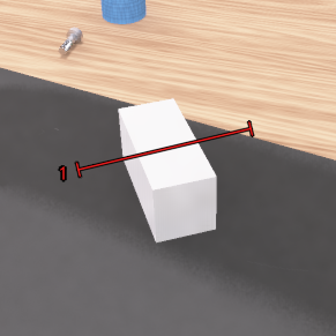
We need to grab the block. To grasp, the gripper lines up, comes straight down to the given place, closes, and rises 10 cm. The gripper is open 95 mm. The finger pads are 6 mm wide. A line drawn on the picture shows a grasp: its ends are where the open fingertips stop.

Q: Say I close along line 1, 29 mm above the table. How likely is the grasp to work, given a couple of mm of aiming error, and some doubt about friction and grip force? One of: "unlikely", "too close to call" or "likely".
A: likely
